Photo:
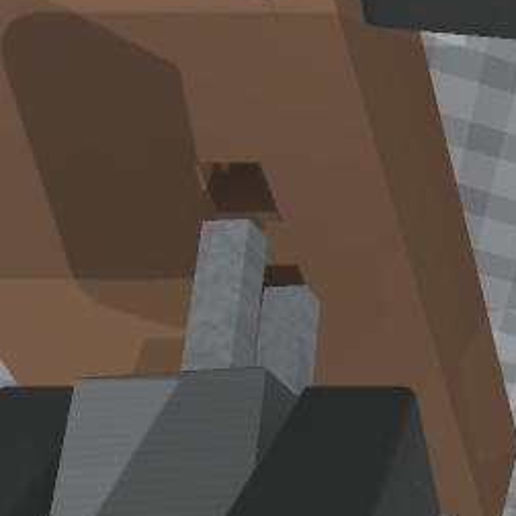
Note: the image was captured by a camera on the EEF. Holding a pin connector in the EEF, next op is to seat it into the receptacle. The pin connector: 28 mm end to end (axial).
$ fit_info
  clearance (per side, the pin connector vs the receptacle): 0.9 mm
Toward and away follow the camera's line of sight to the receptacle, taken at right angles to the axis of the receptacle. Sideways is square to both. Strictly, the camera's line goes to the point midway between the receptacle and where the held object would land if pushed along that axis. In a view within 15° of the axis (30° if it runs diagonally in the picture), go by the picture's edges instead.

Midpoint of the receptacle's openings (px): (254, 243)
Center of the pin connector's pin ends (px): (265, 264)
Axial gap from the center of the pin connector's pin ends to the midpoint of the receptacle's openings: 10.4 mm
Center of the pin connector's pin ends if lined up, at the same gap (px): (214, 317)
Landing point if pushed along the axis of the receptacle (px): (304, 191)
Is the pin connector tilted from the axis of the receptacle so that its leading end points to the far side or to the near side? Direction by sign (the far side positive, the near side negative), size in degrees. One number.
-17
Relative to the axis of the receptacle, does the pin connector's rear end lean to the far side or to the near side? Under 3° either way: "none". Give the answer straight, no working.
Far side
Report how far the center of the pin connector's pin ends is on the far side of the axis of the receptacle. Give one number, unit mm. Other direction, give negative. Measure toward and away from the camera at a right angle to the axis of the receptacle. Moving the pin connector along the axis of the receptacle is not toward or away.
-8.7
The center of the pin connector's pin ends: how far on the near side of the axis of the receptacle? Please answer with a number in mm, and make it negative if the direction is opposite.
8.7
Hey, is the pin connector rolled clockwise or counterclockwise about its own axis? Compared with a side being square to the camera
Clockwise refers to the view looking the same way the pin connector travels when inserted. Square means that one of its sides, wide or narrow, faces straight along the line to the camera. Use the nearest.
Counterclockwise
